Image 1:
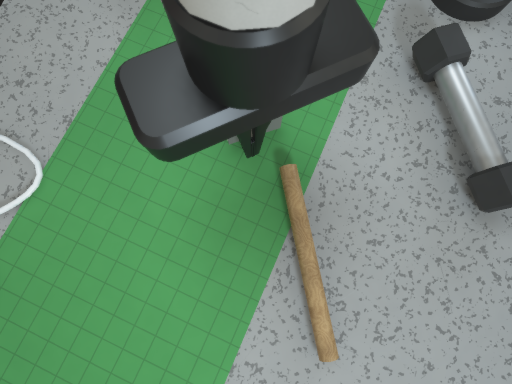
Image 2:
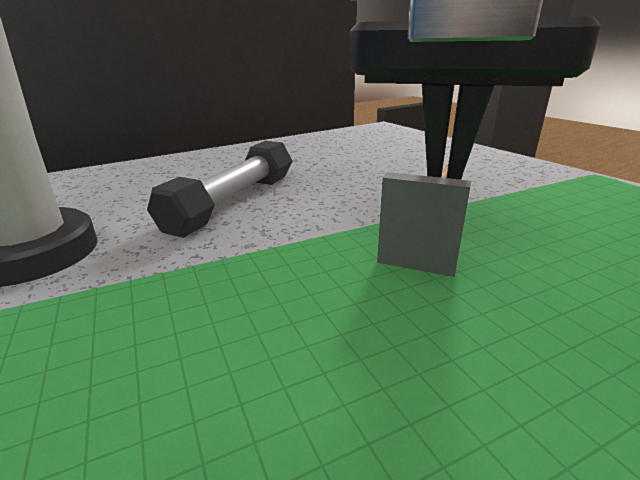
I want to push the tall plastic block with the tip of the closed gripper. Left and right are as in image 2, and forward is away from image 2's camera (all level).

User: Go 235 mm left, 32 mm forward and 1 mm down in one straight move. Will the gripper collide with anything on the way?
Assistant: Yes
